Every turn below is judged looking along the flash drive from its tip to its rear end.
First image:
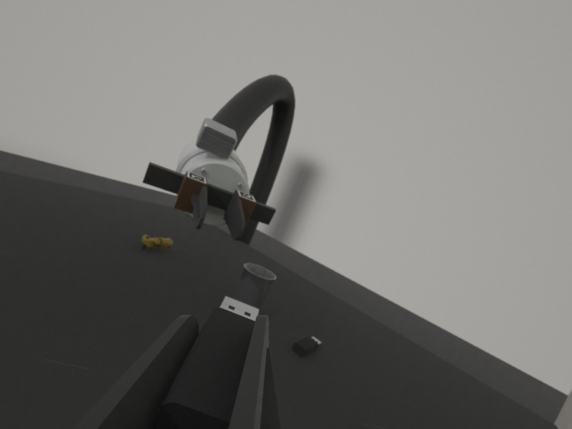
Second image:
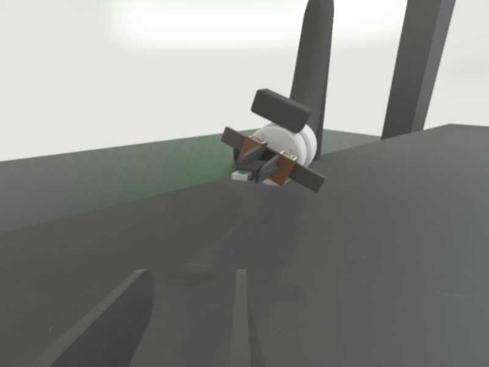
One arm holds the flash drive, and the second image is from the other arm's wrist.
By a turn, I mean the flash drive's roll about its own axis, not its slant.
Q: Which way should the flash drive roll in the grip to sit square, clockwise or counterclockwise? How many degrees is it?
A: Clockwise, 23°
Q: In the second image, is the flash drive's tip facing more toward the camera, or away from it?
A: Toward
